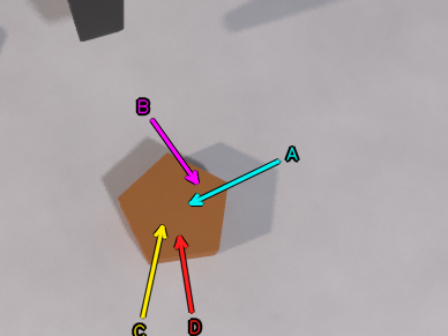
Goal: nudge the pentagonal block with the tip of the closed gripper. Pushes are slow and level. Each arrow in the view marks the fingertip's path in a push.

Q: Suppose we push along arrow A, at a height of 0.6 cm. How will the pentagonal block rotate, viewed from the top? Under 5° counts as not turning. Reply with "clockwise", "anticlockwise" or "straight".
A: straight

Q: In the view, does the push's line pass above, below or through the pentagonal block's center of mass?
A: Through it

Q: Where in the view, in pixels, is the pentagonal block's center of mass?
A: (175, 212)

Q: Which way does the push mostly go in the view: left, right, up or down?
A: left

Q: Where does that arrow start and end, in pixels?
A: From (278, 161) to (191, 203)
